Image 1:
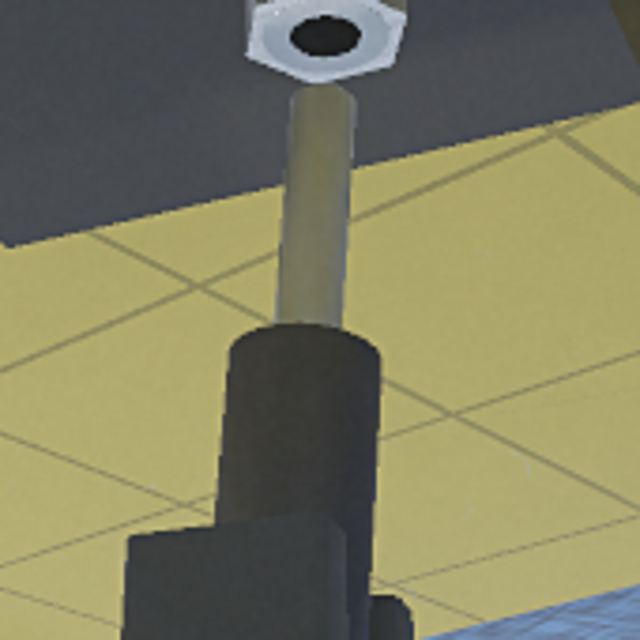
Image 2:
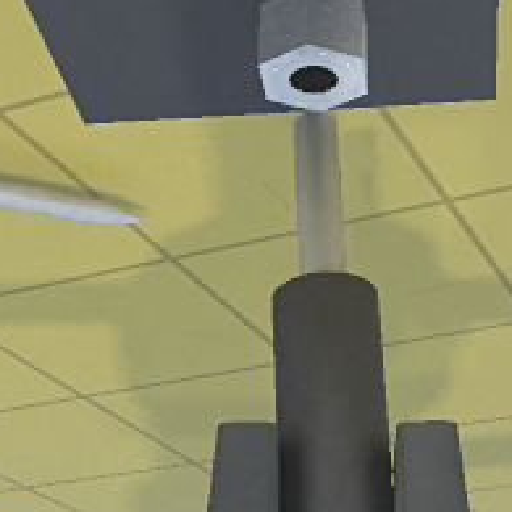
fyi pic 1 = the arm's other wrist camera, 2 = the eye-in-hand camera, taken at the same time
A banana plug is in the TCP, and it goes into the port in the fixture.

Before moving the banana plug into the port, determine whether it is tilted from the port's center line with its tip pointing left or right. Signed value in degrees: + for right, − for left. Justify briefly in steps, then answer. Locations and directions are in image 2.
Tip at (314, 119)
30 mm back along its center line: (332, 431)
If it were straight, that would be at (314, 440)
The difference has a component of 18.0 px right
At about 12.56 px/mm, that's 18.0 / 12.56 = 1.4 mm
Its rear end leans asin(1.4 / 30) = 3° that way, so its tip points left
Final answer: -3
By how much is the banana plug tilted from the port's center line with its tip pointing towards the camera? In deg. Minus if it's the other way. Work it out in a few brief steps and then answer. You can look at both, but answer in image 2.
If it were straight, the banana plug would be seen about 57° from end-on
It's seen about 54° from end-on
Its rear end leans 57 - 54 = 3° towards the camera, so its tip points away from the camera
Final answer: -3
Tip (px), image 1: (323, 95)
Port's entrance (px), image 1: (325, 36)
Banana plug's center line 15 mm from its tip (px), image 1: (308, 313)
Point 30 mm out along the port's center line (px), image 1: (333, 489)
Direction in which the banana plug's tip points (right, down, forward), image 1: [0.07, -0.92, 0.39]
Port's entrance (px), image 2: (313, 79)
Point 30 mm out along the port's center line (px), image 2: (313, 391)
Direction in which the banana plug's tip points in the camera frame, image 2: [-0.05, -0.90, 0.42]
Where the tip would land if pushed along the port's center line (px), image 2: (314, 78)
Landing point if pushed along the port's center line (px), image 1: (322, 36)
